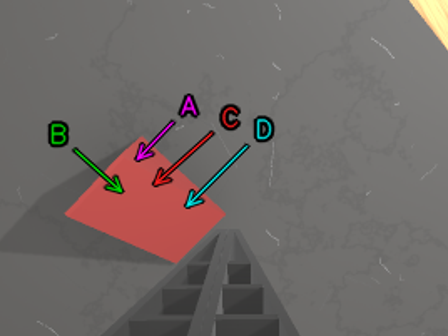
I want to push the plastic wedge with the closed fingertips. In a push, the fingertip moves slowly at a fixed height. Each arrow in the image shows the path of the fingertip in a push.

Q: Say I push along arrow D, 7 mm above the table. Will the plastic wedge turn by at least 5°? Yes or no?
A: Yes
